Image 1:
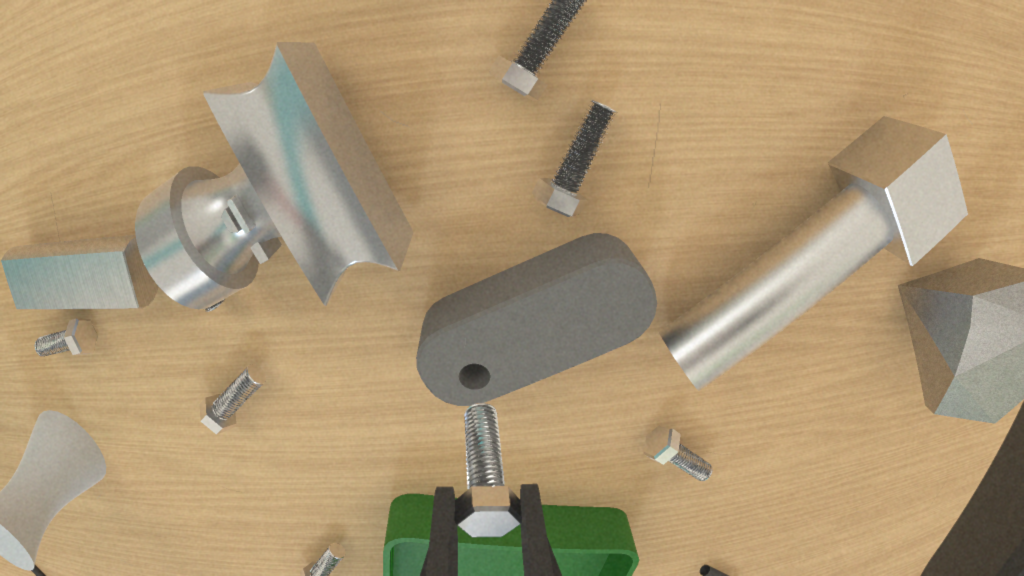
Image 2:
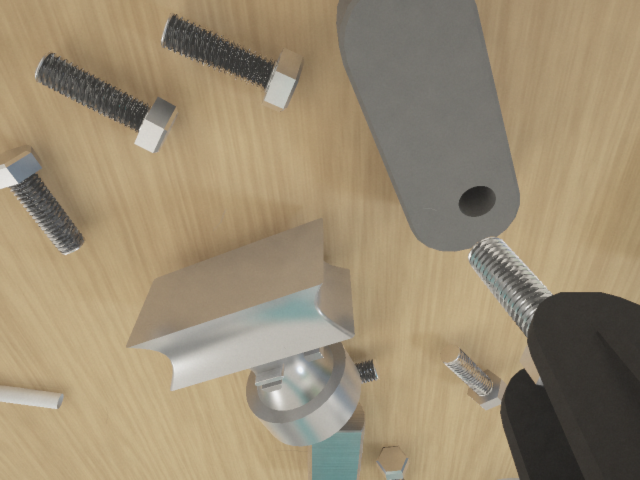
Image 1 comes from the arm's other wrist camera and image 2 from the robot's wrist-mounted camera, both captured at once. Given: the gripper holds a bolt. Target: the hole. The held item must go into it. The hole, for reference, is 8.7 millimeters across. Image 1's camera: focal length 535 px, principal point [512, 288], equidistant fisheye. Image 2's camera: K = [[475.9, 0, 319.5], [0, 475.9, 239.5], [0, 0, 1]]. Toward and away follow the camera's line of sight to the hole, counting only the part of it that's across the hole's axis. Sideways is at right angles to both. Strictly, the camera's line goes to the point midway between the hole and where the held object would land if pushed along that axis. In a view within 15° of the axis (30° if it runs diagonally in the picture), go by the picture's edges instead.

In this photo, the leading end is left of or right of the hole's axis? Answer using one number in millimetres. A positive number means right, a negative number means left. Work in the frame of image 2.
-2.9

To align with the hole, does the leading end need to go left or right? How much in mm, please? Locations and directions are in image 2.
Right, 2.9 mm

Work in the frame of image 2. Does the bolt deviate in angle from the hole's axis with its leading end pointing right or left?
Left

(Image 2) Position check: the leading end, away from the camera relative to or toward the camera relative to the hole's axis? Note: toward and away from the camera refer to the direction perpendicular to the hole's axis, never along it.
Toward

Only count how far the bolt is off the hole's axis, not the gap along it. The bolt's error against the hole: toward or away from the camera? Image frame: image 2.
Toward
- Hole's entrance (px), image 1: [474, 376]
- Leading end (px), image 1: [480, 412]
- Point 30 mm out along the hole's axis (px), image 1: [474, 450]
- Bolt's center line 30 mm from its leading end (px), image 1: [489, 524]
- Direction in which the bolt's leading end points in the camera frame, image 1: [-0.10, -0.59, 0.80]
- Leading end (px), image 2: [485, 252]
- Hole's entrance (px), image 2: [477, 201]
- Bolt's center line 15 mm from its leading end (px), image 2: [527, 301]
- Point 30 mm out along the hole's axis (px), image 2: [519, 286]
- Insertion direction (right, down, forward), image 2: [0.00, -0.60, 0.80]
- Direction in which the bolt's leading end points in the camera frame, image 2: [-0.20, -0.55, 0.81]
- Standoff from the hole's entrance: 21.6 mm
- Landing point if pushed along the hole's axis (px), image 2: [460, 195]
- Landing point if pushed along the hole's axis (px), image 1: [480, 363]
